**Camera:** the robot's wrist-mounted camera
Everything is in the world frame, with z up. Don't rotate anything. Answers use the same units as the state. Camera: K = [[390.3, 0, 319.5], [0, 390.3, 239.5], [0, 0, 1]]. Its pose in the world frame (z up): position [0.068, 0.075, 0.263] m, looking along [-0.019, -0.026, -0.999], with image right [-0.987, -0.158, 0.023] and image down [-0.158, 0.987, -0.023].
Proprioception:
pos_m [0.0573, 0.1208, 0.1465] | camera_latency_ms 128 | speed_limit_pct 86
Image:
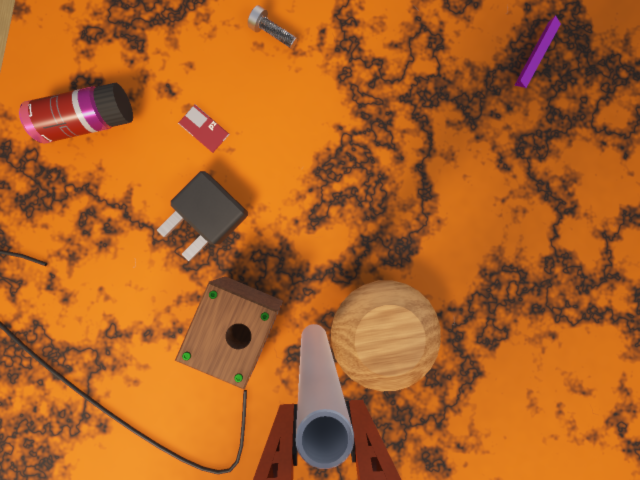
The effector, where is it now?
[0.0573, 0.1208, 0.1465]

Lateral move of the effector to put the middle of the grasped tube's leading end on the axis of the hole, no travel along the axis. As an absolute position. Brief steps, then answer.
Now at [0.0573, 0.1208, 0.1465]
Move by [0.0416, 0.0061, 0.0000]
x: 0.0573 + 0.0416 = 0.0989
y: 0.1208 + 0.0061 = 0.1269
z: 0.1465 + 0.0000 = 0.1465
=> [0.0989, 0.1269, 0.1465]

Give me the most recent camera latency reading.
128 ms

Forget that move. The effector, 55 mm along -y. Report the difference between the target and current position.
[0.0000, -0.0550, 0.0000]
